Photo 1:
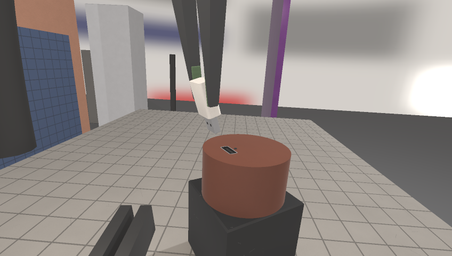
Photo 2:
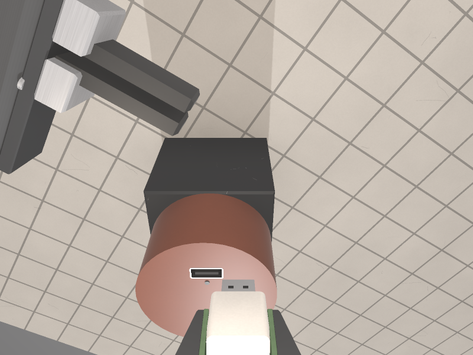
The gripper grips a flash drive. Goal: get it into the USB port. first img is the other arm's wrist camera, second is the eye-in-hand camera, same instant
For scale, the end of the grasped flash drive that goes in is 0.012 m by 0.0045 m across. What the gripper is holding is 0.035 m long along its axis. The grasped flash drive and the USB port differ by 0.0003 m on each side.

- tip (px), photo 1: (214, 130)
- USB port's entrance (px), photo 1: (228, 149)
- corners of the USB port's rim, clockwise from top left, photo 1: (220, 147), (227, 146), (237, 152), (230, 154)
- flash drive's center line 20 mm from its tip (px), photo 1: (206, 103)
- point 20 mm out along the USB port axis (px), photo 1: (230, 120)
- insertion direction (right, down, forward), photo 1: [-0.05, 0.96, 0.28]
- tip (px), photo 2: (238, 284)
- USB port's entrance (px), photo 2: (206, 273)
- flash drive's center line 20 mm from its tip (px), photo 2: (238, 316)
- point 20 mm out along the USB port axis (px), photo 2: (202, 314)
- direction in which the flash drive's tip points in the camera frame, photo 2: [0.00, -0.23, 0.97]
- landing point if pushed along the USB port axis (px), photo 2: (238, 264)
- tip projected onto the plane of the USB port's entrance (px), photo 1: (213, 144)

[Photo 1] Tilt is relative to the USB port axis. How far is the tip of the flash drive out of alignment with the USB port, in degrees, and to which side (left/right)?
16 degrees, right

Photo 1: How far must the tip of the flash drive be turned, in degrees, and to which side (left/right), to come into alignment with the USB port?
16 degrees, left

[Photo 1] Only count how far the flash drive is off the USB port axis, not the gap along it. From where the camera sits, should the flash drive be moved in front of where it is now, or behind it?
in front

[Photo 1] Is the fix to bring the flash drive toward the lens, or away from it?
Toward the lens, 8.9 mm.

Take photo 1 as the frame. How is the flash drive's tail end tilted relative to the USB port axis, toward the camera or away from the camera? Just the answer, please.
toward

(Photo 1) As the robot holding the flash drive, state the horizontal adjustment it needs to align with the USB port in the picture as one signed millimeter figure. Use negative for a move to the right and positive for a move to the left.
-10.6 mm

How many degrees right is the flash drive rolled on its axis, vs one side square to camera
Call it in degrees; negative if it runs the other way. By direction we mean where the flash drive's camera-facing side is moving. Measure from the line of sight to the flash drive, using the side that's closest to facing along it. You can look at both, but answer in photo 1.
21

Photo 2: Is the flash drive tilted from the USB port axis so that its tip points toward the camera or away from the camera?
away

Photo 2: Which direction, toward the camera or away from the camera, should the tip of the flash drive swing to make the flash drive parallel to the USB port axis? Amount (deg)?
toward, 18°
